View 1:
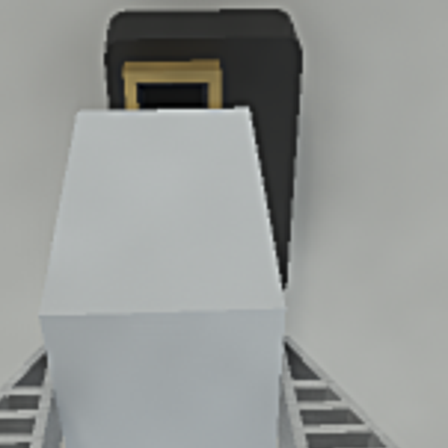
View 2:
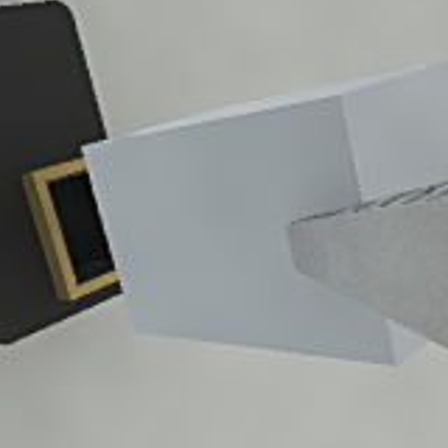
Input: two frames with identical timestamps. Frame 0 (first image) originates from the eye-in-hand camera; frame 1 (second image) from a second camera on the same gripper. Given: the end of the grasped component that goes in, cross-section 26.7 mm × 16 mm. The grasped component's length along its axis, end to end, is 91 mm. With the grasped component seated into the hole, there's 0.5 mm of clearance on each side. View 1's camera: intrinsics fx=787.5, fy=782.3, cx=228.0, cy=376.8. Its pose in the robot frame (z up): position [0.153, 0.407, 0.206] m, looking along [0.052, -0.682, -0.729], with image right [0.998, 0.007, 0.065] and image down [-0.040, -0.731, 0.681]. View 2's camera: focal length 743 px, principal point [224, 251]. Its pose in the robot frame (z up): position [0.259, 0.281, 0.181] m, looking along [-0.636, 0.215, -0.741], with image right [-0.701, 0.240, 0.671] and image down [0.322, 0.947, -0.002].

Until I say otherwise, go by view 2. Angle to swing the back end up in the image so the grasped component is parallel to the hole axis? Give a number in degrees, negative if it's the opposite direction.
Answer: 0

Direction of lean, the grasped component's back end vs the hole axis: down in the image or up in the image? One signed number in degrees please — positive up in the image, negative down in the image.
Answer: 0

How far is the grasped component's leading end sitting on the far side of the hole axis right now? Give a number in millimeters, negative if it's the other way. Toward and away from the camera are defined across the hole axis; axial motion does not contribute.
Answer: 2.0

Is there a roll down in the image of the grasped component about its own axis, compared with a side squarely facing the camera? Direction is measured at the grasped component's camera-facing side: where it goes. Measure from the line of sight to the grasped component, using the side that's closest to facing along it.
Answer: Yes

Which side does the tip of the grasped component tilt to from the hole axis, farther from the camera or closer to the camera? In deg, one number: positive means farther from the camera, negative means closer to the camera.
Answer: 0

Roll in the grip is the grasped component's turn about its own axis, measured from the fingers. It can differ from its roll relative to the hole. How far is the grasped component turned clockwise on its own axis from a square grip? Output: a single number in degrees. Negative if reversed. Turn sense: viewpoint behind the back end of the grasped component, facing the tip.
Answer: -1
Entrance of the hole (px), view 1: [174, 136]
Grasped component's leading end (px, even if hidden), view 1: [167, 162]
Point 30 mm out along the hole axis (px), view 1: [176, 191]
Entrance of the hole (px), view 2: [90, 224]
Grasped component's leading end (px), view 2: [127, 220]
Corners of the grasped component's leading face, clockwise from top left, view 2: [90, 181], [137, 166], [161, 256], [117, 275]
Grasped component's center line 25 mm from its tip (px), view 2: [188, 216]
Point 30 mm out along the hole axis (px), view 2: [156, 220]
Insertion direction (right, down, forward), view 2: [-0.67, 0.00, 0.74]
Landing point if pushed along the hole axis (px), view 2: [96, 222]
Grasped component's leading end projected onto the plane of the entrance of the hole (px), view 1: [167, 135]
